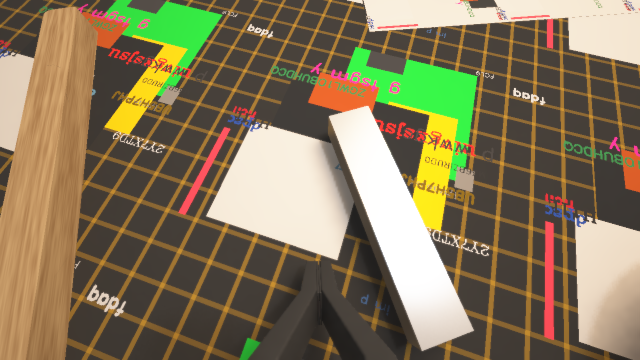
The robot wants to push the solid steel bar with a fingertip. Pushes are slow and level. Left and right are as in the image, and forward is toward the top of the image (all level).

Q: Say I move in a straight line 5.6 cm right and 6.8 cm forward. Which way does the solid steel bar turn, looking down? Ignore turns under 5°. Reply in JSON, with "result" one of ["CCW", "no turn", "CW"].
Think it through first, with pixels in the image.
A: The push goes from (318, 275) to (408, 159).
In the image, it goes mostly up.
The center of mass is at (386, 212).
The push's line passes left of the center of mass.
Pushing up, left of the center of mass, turns it clockwise.
Answer: {"result": "CW"}

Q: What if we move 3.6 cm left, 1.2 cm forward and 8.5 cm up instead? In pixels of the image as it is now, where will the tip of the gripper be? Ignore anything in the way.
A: (171, 210)
